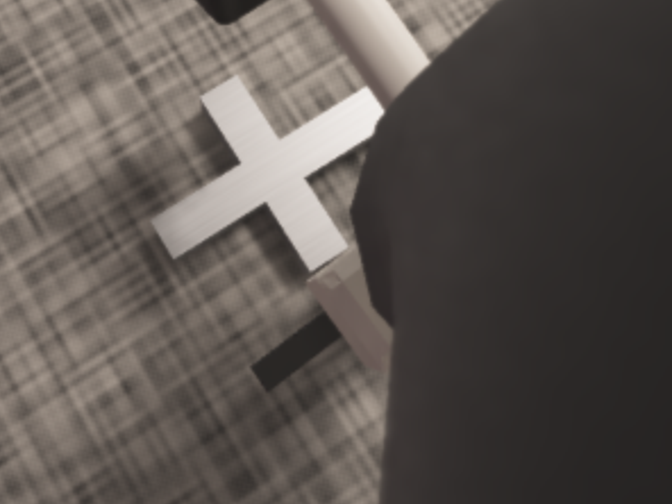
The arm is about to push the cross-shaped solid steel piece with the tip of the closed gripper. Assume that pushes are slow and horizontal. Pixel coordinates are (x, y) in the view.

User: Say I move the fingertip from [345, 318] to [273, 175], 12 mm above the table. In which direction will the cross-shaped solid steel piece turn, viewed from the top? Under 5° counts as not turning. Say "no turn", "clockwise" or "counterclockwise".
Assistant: no turn
